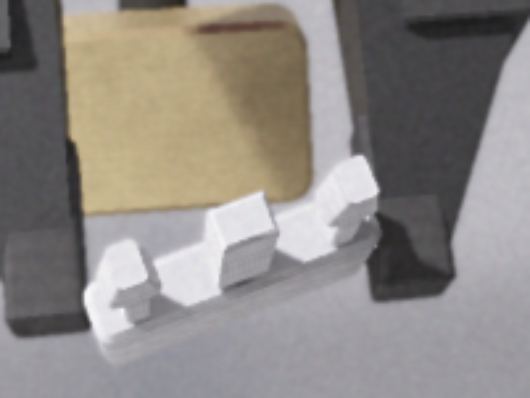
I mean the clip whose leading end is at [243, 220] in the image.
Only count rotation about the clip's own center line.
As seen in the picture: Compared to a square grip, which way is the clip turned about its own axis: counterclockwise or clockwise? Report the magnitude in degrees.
15 degrees counterclockwise
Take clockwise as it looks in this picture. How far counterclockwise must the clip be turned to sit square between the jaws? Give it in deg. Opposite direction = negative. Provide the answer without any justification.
-15
